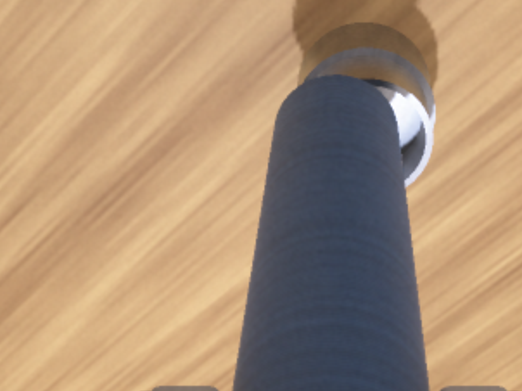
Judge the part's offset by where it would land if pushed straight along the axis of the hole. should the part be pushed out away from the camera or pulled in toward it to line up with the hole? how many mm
pushed out away from the camera, 6 mm
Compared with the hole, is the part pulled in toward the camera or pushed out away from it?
Pulled in
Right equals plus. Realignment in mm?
7 mm
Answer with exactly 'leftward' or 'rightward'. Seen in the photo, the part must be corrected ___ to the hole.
rightward
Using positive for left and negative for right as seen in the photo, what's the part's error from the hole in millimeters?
+7 mm
